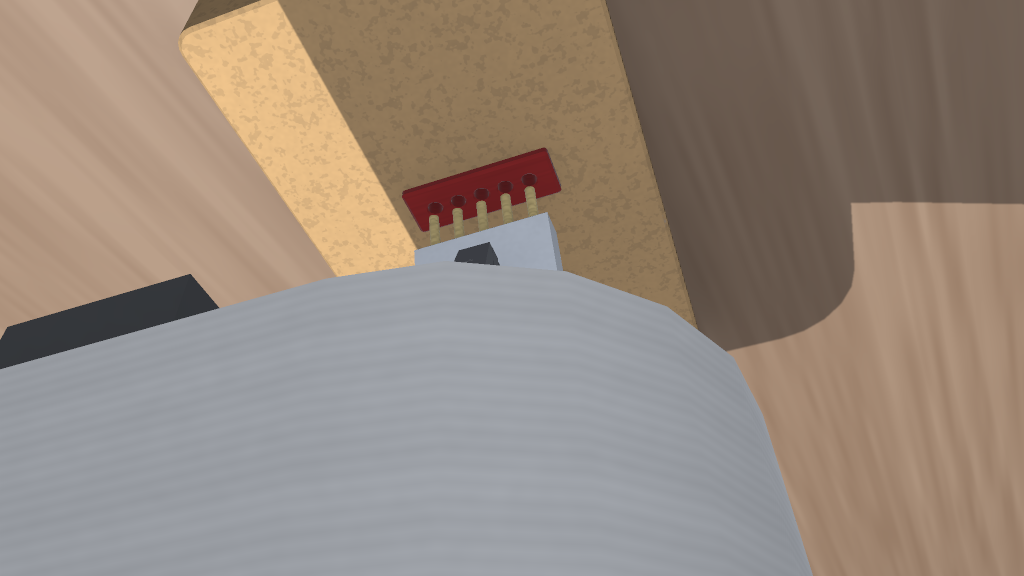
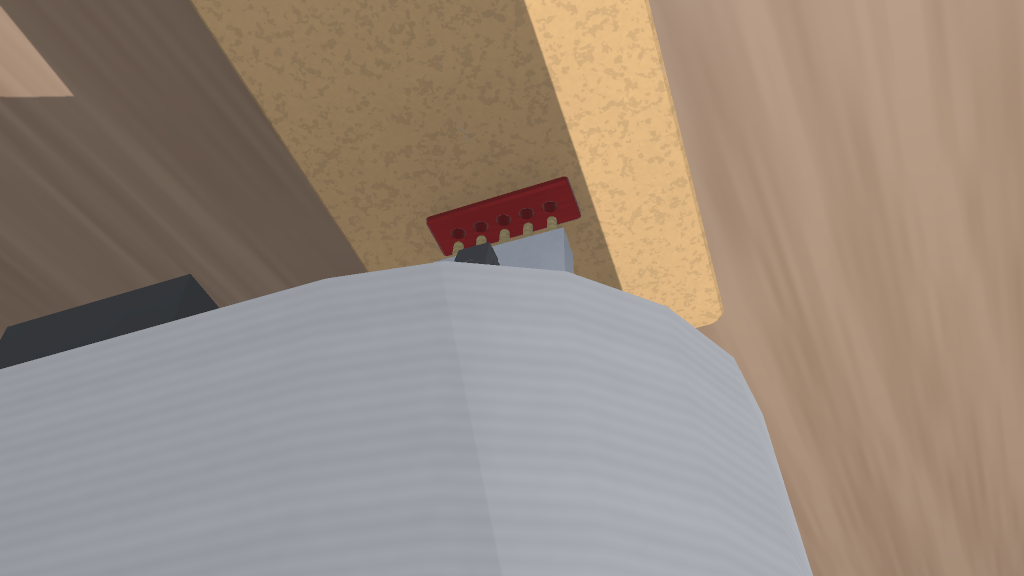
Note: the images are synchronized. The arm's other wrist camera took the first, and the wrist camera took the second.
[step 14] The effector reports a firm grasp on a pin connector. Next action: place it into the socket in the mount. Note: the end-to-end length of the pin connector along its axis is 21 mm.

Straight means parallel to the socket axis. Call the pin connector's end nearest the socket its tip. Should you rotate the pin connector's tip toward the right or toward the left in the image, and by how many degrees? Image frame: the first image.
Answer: Toward the right, 4°
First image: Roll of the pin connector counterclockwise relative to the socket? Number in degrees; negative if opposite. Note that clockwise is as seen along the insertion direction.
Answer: -1
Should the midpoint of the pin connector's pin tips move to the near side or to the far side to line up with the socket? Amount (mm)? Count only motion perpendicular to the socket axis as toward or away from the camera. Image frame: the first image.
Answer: 0.2 mm to the far side
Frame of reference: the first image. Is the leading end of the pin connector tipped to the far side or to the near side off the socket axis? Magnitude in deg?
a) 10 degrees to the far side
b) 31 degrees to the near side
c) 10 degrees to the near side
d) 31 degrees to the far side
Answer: c
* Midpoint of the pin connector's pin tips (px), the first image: [481, 204]
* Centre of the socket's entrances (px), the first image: [481, 195]
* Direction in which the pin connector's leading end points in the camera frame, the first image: [-0.10, -0.81, 0.58]
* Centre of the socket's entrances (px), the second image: [503, 221]
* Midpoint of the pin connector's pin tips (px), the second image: [504, 233]
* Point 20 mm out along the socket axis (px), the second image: [508, 322]
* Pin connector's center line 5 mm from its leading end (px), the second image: [503, 251]
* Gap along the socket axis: 2.3 mm
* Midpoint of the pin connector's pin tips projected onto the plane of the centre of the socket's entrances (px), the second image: [504, 222]
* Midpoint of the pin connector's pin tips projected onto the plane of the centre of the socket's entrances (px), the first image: [481, 193]
